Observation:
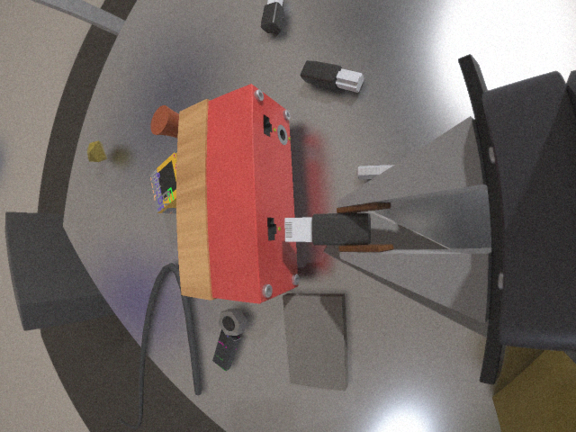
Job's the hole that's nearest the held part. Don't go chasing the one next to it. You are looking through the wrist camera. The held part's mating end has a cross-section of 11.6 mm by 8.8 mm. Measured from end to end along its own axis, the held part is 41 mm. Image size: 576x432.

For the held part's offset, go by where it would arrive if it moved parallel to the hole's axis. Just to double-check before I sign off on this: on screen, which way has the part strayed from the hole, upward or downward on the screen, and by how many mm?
Downward, 1 mm

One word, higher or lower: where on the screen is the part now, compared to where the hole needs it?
lower

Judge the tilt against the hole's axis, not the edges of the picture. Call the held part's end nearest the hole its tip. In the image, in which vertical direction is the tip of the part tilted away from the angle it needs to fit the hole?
Up

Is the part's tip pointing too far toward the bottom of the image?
No

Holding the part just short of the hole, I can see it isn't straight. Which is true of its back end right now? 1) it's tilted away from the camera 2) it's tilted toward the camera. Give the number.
1

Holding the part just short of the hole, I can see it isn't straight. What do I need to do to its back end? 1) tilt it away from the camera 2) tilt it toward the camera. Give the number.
2

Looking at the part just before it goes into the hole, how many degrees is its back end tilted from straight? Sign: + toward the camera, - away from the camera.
-5°
